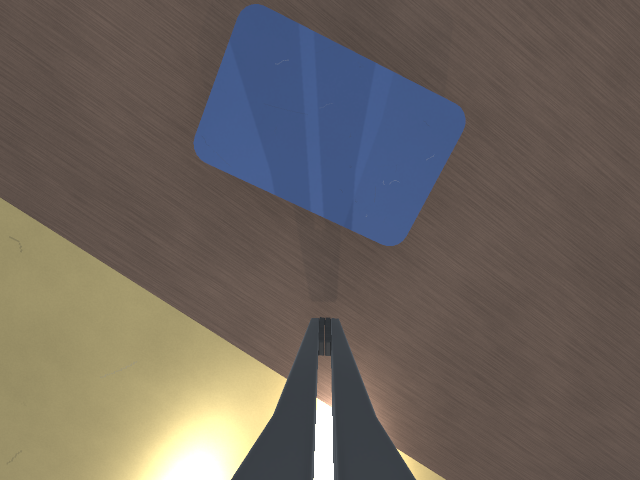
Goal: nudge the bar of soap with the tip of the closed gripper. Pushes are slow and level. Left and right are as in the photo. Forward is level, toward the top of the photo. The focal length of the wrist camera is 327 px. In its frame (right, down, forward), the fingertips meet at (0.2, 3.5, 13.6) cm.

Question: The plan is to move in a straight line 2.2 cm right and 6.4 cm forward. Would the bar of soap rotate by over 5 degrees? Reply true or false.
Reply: true
